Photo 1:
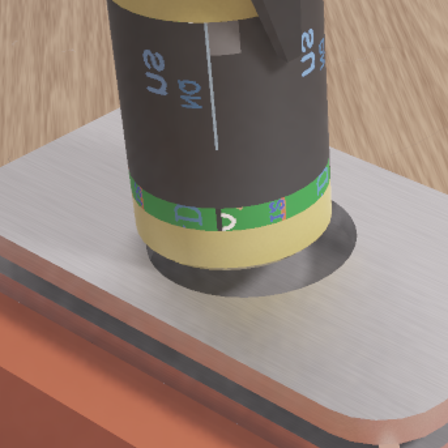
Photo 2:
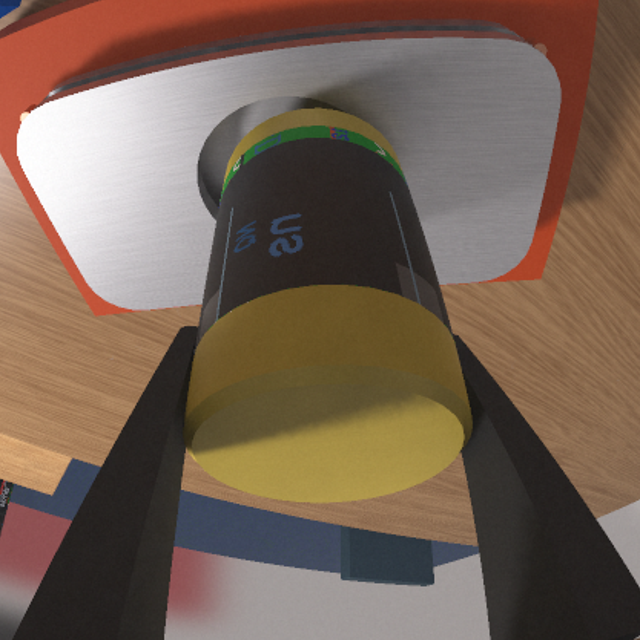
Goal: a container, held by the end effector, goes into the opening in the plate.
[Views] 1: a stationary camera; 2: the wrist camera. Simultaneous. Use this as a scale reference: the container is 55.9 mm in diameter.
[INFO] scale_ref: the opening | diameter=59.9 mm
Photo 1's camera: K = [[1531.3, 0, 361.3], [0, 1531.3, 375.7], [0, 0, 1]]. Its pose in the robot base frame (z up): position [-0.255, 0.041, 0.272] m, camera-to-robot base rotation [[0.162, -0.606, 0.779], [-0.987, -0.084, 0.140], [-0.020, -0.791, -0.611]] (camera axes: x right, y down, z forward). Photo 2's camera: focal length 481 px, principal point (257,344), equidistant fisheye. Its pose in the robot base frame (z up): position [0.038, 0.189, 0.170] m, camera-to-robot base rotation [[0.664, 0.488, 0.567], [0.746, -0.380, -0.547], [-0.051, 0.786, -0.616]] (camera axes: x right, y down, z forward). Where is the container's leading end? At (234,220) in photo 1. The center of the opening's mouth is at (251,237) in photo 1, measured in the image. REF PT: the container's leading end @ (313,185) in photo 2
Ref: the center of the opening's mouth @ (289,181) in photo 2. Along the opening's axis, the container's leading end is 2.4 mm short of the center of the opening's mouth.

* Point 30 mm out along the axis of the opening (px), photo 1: (244,144)
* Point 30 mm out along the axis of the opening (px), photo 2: (289,239)
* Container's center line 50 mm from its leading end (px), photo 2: (321,298)
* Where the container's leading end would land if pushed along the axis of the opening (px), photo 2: (313,181)
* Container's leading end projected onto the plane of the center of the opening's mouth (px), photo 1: (235,227)

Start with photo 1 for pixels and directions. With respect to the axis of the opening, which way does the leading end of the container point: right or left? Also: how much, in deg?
0°

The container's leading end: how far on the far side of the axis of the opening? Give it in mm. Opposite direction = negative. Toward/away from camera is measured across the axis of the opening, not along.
+6

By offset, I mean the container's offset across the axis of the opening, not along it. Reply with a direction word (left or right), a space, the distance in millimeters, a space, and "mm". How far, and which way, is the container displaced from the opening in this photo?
left 5 mm

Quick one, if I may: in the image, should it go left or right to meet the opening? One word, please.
right

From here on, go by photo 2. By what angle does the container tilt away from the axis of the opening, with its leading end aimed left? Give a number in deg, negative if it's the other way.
0

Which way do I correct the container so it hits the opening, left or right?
left

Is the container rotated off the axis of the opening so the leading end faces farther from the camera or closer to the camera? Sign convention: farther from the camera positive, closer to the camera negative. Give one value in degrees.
0
